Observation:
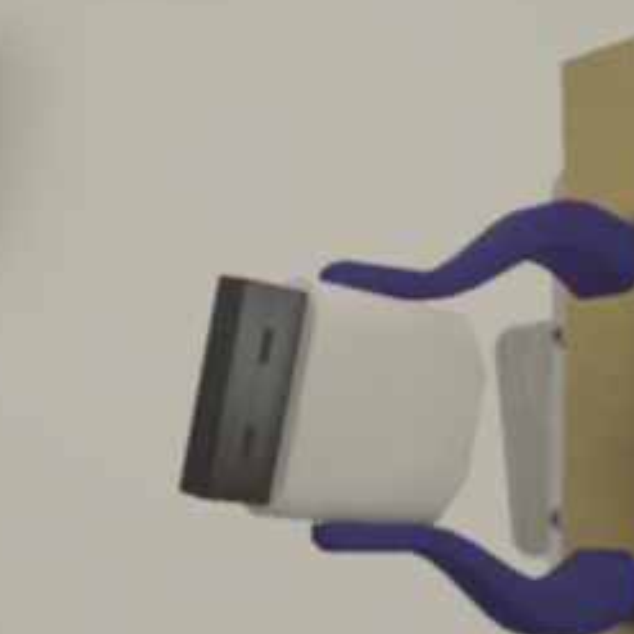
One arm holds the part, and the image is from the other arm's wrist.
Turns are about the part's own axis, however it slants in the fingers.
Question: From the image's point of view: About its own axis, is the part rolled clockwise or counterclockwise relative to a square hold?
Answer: clockwise
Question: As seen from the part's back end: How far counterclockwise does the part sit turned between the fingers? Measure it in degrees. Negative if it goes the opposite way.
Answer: 10
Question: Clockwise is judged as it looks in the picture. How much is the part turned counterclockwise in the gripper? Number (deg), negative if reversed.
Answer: -10
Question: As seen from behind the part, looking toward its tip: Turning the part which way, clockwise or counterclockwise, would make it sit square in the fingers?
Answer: clockwise
